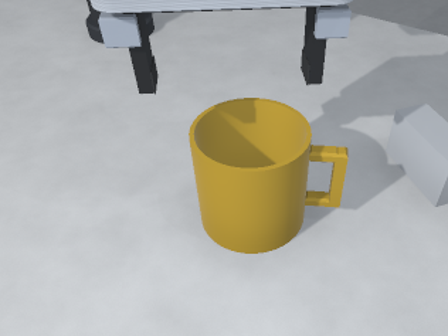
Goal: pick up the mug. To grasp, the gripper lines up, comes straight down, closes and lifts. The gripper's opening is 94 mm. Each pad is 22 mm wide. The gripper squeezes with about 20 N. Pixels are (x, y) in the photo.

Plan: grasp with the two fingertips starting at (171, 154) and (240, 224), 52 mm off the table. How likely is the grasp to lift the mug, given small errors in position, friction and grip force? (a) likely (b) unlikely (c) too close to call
c
